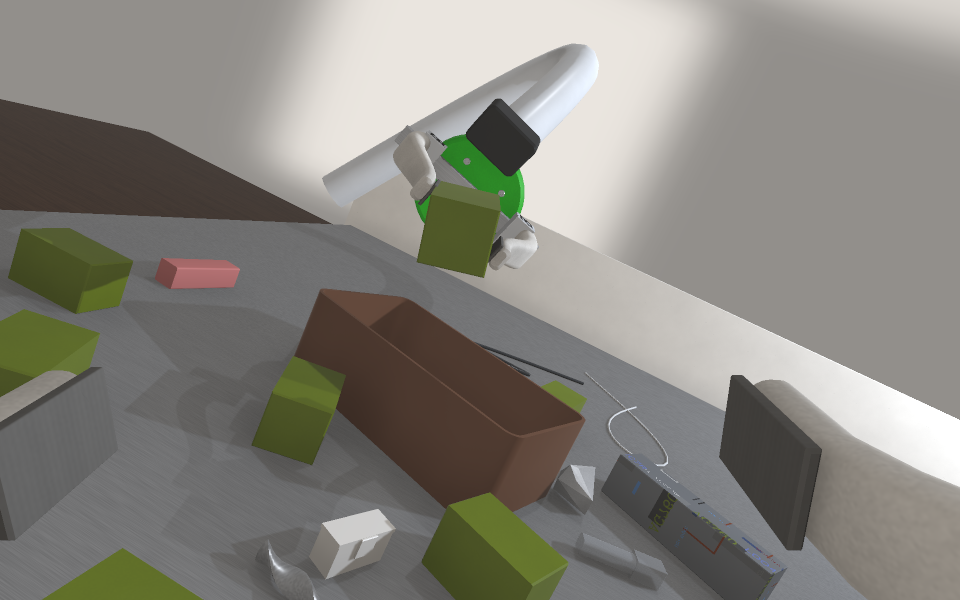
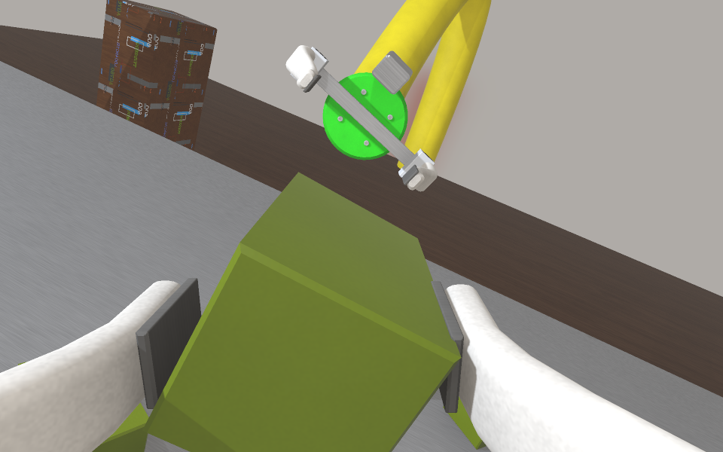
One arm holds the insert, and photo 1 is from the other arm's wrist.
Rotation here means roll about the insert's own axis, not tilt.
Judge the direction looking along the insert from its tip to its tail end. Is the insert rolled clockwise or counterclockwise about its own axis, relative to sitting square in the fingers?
counterclockwise
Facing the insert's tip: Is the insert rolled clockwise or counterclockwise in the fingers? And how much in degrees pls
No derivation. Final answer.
counterclockwise, 29°
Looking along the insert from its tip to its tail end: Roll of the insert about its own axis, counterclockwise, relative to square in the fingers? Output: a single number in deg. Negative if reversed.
29
